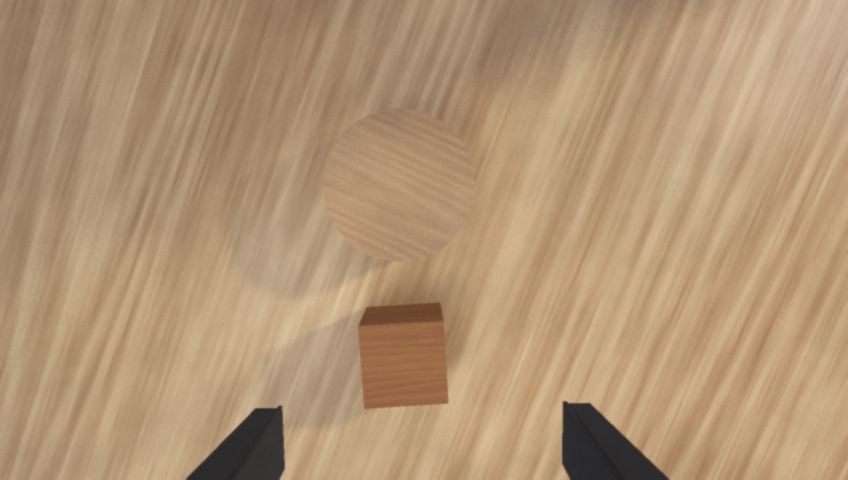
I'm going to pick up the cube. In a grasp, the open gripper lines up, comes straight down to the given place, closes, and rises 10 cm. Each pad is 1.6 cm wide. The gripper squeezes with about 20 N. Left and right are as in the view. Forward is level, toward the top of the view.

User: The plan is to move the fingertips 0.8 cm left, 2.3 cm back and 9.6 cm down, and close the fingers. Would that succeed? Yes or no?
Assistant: Yes

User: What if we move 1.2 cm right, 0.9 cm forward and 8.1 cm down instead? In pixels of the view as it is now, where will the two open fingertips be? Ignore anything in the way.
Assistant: [367, 319] and [537, 317]

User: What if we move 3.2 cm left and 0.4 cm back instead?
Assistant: [152, 452] and [430, 447]

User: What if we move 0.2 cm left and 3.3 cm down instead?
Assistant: [305, 385] and [525, 382]

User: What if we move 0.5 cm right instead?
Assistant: [305, 436] and [583, 432]

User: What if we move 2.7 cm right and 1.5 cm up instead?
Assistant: [393, 469] and [707, 464]
